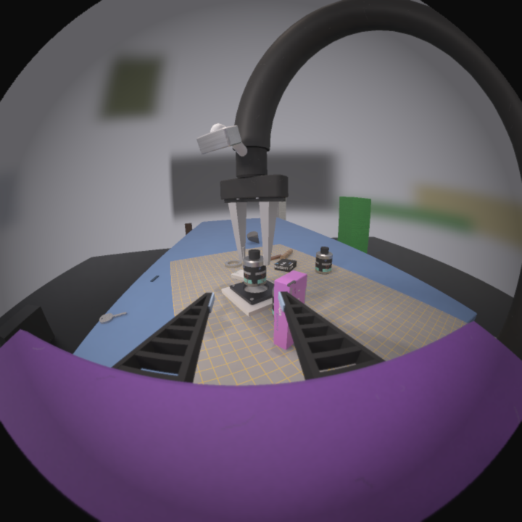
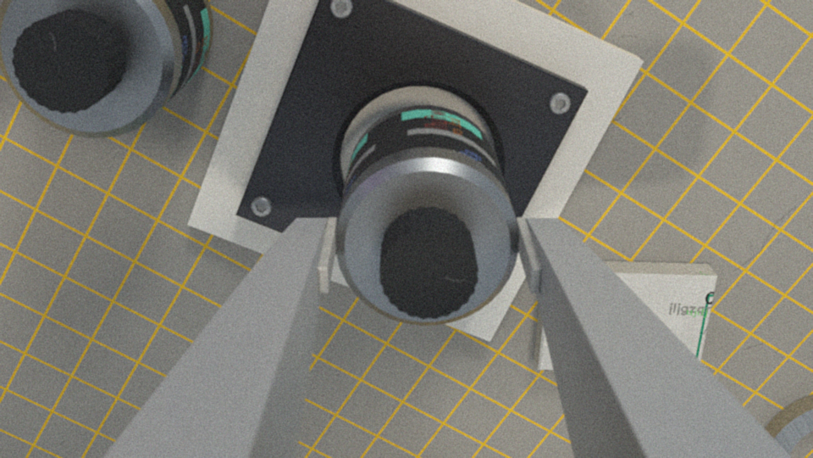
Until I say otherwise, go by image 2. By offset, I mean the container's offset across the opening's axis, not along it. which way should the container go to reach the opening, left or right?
left
